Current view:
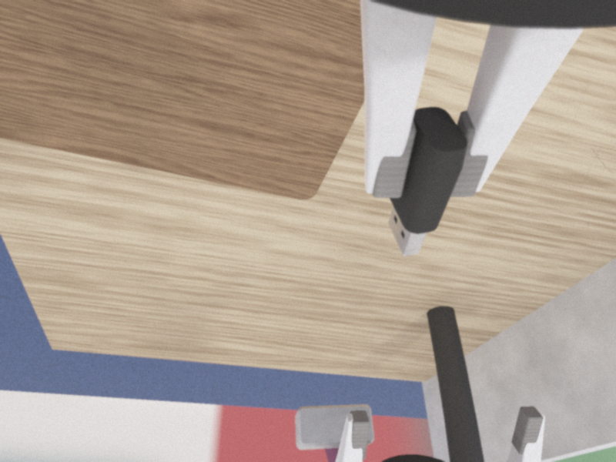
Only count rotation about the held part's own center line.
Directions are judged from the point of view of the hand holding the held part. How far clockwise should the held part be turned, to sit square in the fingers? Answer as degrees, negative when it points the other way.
+13
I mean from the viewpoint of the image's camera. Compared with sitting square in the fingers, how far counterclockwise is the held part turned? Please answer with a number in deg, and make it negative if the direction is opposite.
+13
